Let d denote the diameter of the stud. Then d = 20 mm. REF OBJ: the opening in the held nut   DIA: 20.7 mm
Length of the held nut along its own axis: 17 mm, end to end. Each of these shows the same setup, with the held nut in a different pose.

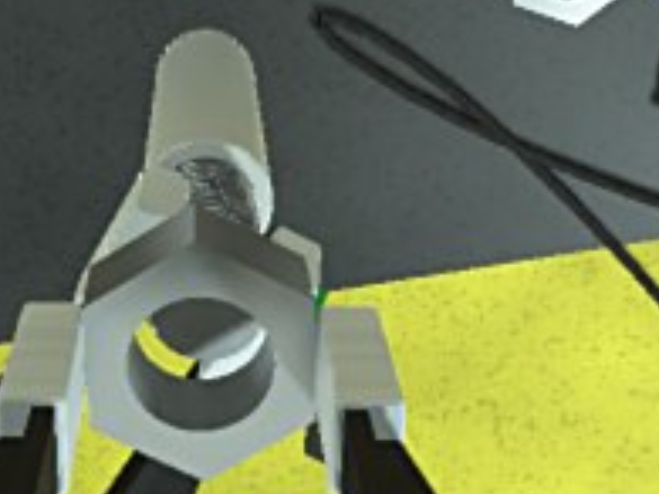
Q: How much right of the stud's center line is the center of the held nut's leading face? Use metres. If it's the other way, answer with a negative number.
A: -0.001
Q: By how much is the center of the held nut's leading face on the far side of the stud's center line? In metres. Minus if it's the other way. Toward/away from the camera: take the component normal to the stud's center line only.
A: -0.001
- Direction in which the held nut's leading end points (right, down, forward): [0.00, -0.37, 0.93]

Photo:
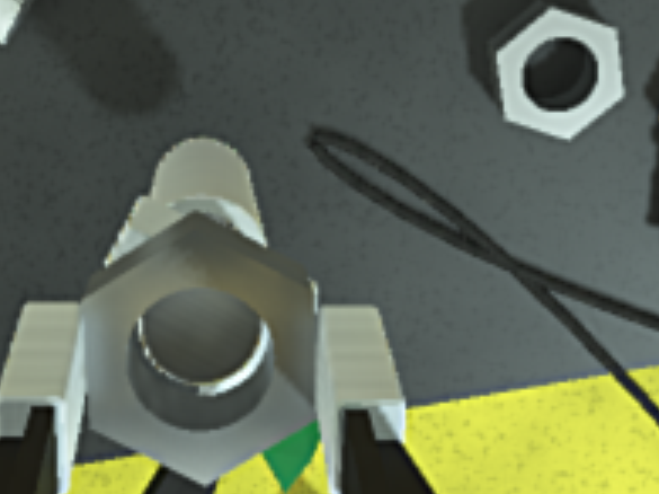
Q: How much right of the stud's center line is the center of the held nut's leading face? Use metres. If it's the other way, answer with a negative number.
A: 0.000
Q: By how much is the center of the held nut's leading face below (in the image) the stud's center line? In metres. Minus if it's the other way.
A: 0.000
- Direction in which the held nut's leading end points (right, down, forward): [0.01, -0.21, 0.98]

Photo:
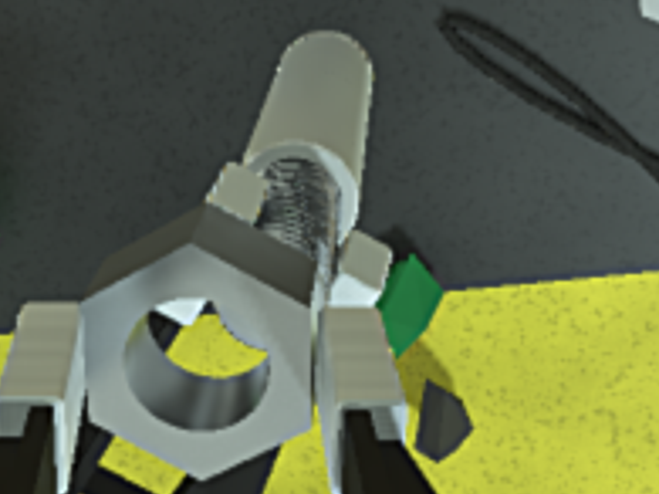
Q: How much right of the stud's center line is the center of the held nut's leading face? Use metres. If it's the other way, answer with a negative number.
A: -0.008
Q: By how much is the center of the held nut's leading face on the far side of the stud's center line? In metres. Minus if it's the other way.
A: -0.004
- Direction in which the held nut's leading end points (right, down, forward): [0.16, -0.39, 0.91]

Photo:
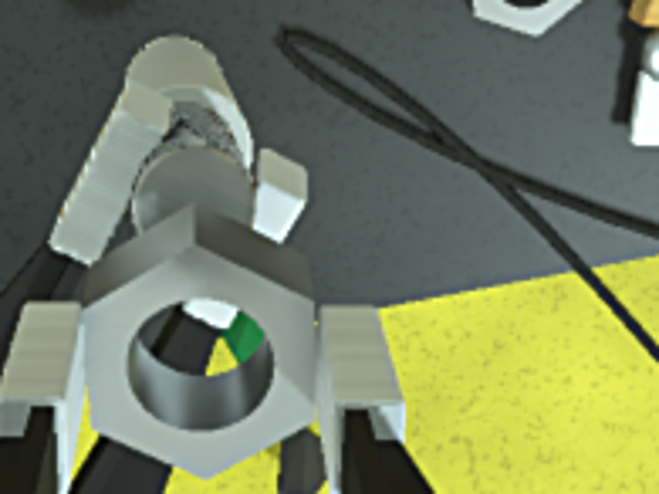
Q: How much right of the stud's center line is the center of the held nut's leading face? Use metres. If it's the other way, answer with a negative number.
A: 0.001
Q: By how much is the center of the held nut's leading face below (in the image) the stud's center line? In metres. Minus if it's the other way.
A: 0.015
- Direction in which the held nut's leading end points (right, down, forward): [0.01, -0.40, 0.92]

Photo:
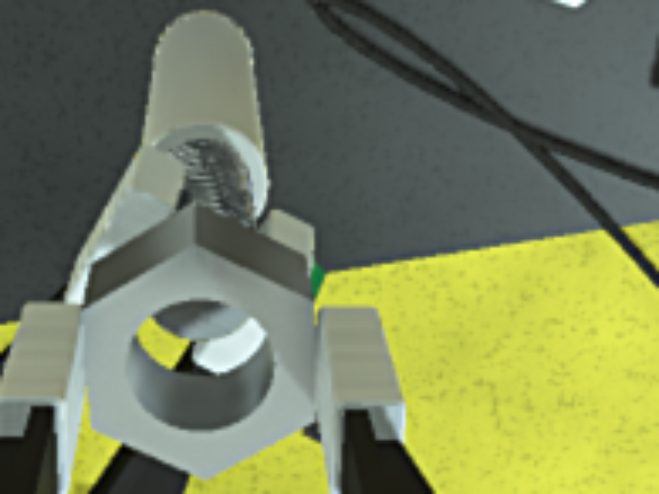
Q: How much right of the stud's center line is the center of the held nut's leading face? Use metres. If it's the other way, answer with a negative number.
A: 0.000
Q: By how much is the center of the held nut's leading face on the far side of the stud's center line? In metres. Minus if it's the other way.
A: 0.000
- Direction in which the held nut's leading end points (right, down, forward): [0.01, -0.40, 0.92]

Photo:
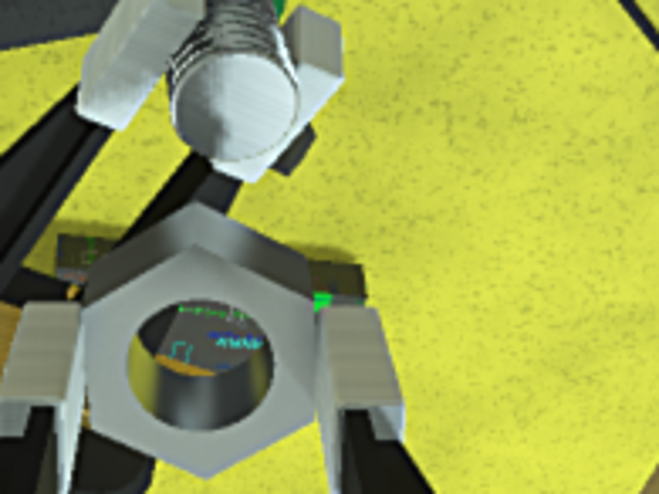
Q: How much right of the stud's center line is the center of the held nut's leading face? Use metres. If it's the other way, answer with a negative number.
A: -0.010
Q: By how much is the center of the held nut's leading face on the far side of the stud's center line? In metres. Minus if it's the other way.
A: 0.025
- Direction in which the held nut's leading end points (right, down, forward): [0.01, -0.40, 0.92]
